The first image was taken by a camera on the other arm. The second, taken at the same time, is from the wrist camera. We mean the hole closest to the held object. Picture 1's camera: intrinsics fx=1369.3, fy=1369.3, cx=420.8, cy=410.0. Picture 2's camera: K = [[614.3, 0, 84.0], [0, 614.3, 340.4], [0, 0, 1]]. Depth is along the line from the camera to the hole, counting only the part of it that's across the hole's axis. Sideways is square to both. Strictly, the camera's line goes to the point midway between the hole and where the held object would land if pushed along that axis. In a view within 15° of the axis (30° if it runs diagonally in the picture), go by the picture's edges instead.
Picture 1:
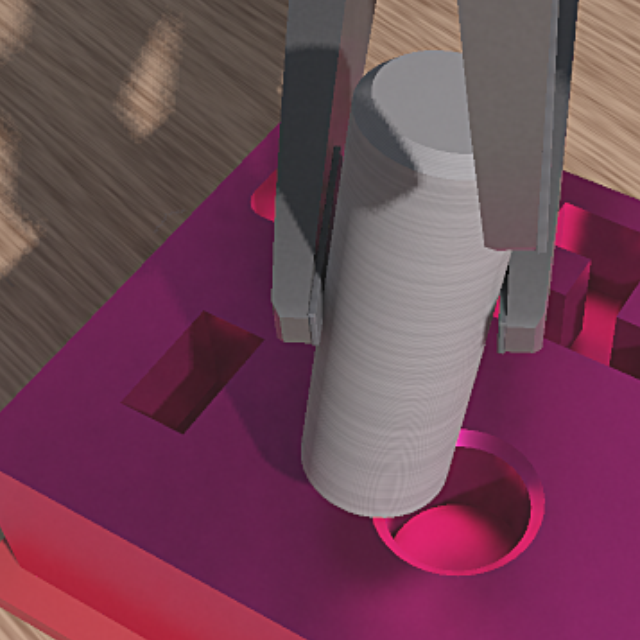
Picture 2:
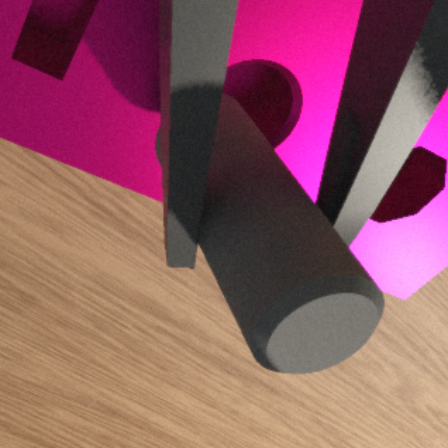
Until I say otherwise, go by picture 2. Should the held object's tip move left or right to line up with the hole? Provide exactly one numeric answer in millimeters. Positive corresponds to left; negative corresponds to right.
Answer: -12.0
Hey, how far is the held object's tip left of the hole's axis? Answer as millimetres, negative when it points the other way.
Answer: 12.0
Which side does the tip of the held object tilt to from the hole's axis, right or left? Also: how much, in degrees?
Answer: left, 10 deg
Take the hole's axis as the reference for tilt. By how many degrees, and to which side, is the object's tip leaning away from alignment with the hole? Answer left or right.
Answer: 10 degrees, left
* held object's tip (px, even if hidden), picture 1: (373,464)
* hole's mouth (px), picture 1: (457,499)
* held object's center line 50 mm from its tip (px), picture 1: (425,223)
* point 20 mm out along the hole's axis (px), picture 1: (458,424)
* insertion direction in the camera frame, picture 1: [0.02, 0.60, 0.80]
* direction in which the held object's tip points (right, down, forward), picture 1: [-0.16, 0.63, 0.76]
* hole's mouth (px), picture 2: (246,113)
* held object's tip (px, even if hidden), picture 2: (198,134)
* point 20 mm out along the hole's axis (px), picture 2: (261,159)
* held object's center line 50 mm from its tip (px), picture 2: (277,263)
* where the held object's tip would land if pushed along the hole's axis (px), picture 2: (194,115)
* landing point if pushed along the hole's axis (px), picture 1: (375,495)
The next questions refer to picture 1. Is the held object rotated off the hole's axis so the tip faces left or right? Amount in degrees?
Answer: left, 10 deg
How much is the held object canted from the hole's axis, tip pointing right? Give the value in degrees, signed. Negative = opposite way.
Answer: -10
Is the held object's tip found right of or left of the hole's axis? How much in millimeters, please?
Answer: left, 12.8 mm
